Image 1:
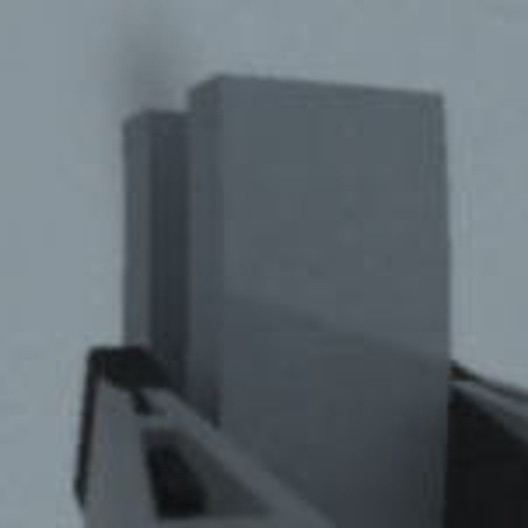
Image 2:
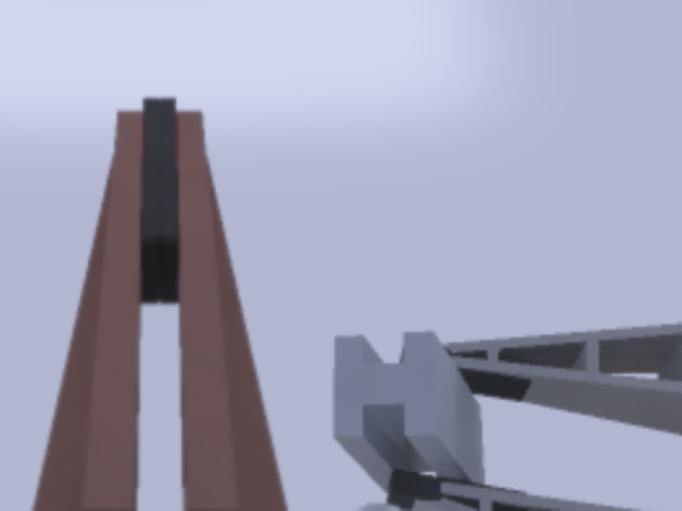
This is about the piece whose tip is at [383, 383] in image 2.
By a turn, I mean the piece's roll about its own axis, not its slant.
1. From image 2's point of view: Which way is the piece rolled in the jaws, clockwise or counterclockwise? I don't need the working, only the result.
counterclockwise
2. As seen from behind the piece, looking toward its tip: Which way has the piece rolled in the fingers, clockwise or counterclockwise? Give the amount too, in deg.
6° clockwise
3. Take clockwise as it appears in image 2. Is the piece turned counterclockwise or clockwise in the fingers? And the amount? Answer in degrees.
6° counterclockwise
